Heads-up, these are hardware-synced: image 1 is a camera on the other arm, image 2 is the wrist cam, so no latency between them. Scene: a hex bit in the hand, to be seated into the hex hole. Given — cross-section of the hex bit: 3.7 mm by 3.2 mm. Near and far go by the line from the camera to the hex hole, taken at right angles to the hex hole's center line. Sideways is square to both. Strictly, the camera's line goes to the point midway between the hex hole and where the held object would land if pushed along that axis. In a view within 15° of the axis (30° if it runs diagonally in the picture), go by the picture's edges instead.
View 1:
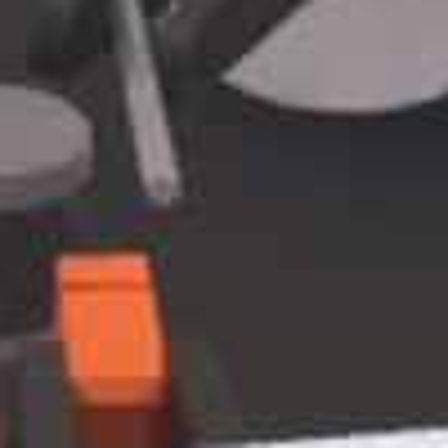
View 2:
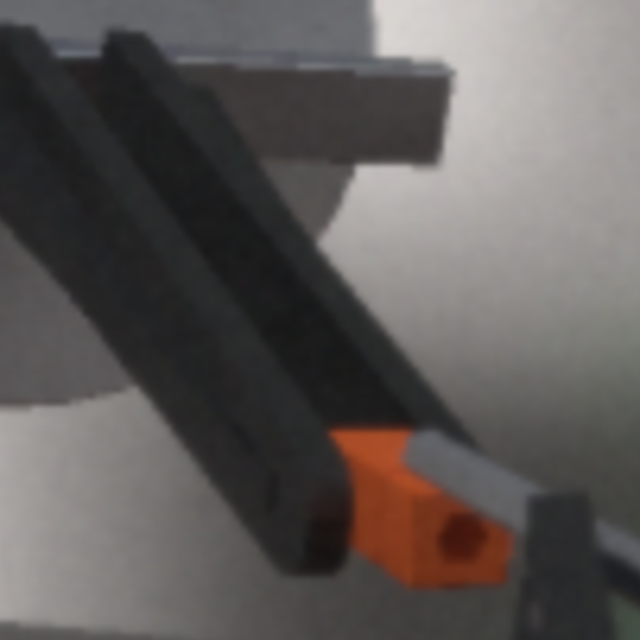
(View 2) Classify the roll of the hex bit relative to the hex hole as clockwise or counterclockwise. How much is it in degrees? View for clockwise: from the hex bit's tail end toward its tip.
Hard to tell from this view: somewhere between 13° counterclockwise and 43° counterclockwise. A closer look or another angle would help.
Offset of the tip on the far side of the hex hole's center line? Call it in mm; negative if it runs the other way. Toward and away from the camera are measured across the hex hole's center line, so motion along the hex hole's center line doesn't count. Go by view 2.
-9.2
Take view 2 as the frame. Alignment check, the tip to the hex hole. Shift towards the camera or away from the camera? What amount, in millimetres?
Away, 9.2 mm
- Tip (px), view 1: (162, 190)
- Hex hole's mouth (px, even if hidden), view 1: (100, 291)
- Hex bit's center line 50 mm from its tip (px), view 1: (125, 11)
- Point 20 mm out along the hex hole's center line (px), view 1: (89, 200)
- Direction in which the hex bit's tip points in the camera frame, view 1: [-0.01, 0.42, -0.91]
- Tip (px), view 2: (422, 452)
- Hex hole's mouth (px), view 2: (461, 539)
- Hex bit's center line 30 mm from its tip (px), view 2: (595, 550)
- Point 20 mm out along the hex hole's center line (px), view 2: (570, 607)
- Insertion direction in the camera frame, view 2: [-0.37, -0.16, 0.92]
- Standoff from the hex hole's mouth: 5.5 mm
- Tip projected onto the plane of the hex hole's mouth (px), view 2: (395, 437)
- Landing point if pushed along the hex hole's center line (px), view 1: (168, 215)
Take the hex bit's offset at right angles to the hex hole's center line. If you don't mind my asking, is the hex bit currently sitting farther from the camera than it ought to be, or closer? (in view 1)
closer
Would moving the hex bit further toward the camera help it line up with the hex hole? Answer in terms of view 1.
No
